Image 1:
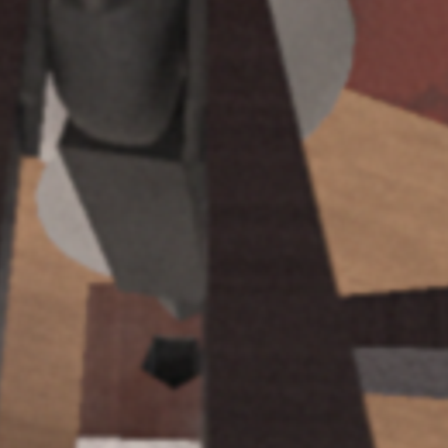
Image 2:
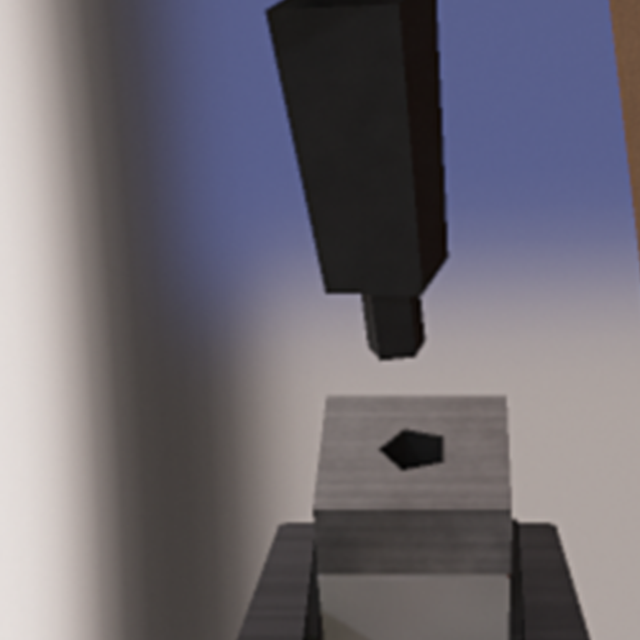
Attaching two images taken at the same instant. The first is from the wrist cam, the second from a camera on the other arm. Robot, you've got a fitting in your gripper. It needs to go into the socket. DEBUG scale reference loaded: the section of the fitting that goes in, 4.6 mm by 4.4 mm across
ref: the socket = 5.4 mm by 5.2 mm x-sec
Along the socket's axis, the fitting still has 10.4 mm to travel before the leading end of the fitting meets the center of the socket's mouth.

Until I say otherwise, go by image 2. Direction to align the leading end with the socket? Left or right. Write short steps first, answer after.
Leading end at (397, 349), socket at (414, 449)
Gap along the axis ≈ 10.4 mm
Pushed straight in, it lands at (401, 455)
Its miss has a component of 13.8 px left
Scale that way ≈ 12.01 px/mm
Offset = 13.8 / 12.01 = 1.1 mm
So: Right
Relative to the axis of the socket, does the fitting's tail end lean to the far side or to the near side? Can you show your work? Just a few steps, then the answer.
Leading end at (397, 349)
20 mm back along its center line: (364, 88)
If it were straight, that would be at (389, 102)
The difference has a component of 19.5 px to the far side
At about 5.98 px/mm, that's 19.5 / 5.98 = 3.3 mm
Its tail end leans asin(3.3 / 20) = 9° that way, so its leading end points to the near side
So: Far side
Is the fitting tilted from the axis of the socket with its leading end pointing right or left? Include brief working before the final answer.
Leading end at (397, 349)
20 mm back along its center line: (364, 88)
If it were straight, that would be at (389, 102)
The difference has a component of 24.6 px left
At about 14.45 px/mm, that's 24.6 / 14.45 = 1.7 mm
Its tail end leans asin(1.7 / 20) = 5° that way, so its leading end points right
So: Right
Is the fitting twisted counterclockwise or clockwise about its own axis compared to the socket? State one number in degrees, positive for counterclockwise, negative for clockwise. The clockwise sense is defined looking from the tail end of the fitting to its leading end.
-14
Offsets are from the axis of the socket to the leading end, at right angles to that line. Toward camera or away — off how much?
0.8 mm toward the camera.
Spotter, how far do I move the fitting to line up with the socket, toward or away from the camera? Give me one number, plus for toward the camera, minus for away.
-0.8 mm
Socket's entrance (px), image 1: (174, 360)
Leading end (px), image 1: (187, 297)
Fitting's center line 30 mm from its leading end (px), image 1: (128, 69)
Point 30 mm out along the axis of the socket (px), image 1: (183, 124)
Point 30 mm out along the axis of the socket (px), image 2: (405, 103)
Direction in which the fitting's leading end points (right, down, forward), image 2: [0.09, 0.84, 0.53]
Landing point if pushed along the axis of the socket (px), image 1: (183, 371)
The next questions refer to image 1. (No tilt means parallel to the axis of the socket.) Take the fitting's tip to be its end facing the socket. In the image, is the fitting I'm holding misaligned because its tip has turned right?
Yes
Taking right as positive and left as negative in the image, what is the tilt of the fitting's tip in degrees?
9°
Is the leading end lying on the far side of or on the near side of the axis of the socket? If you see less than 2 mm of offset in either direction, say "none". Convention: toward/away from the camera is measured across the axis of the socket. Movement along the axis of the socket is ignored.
none
